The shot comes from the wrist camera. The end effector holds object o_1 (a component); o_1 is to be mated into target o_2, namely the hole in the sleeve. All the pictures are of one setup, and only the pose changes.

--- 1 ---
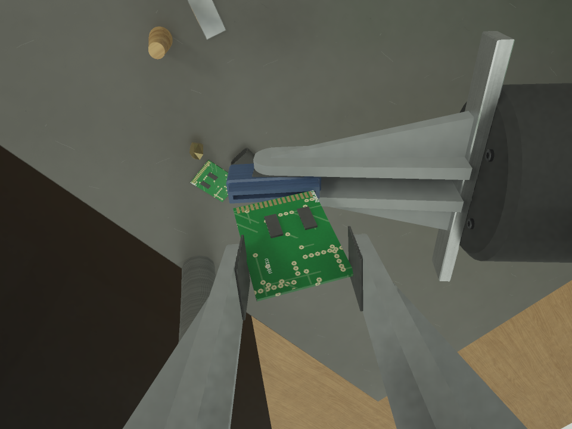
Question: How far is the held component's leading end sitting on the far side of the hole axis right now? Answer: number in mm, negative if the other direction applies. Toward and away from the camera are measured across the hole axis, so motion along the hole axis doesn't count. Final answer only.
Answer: -0.2
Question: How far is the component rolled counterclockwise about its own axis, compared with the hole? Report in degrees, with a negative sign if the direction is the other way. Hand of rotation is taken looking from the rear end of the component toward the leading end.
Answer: 1.9
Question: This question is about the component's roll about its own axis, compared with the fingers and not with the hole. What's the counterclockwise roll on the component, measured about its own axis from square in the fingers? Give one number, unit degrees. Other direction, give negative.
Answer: -1.3
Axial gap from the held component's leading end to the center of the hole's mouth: 4.2 mm

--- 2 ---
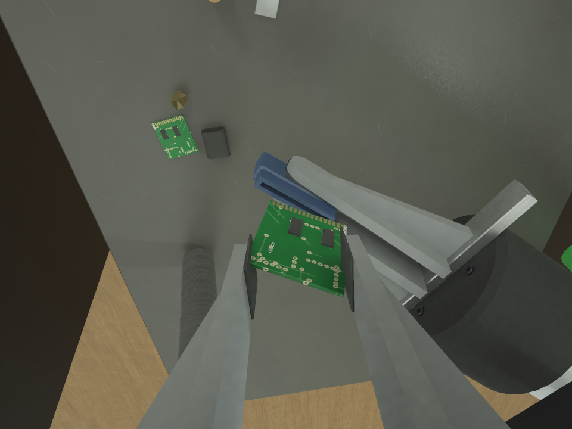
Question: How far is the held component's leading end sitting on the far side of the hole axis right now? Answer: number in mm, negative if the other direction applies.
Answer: 3.0
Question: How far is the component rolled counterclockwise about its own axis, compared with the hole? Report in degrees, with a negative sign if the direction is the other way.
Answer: 15.3
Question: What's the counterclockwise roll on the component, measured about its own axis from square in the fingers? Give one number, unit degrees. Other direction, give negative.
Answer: -21.7
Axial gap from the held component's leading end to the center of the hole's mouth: 4.6 mm

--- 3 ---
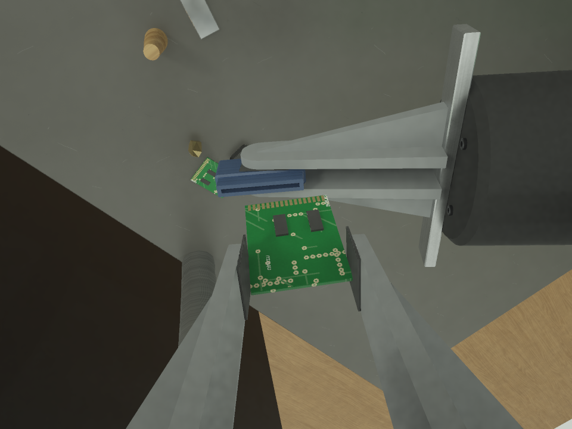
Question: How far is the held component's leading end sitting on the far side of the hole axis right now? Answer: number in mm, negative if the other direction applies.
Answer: -1.0
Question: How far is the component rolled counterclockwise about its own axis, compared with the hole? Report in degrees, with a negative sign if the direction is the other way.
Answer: 0.0
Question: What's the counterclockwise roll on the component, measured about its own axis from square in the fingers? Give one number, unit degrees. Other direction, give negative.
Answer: -0.3
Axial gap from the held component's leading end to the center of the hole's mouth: 12.6 mm
